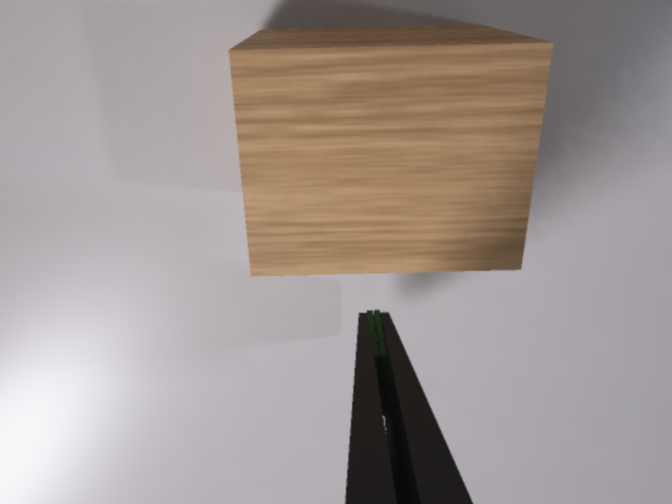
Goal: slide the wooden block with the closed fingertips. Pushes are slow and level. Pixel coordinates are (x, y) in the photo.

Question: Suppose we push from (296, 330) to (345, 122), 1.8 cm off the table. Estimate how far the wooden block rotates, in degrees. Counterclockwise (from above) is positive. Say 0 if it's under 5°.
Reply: -27
